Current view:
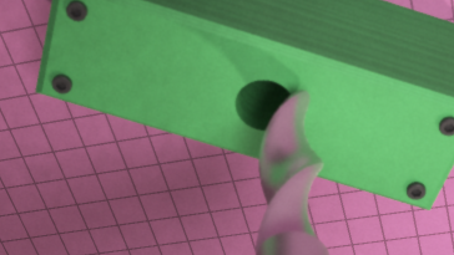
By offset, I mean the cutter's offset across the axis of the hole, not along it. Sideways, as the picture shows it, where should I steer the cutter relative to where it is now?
Further left

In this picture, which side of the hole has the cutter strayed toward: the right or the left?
It has strayed toward the right.

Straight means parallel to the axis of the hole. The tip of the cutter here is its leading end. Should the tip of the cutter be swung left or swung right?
It should be swung right.

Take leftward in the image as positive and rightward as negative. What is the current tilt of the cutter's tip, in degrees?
3.6°

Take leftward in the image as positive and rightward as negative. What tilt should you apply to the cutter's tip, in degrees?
-3.6°

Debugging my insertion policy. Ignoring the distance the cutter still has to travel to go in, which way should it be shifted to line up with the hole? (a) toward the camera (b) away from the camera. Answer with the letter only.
b

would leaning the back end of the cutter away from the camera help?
yes

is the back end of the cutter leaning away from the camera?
no
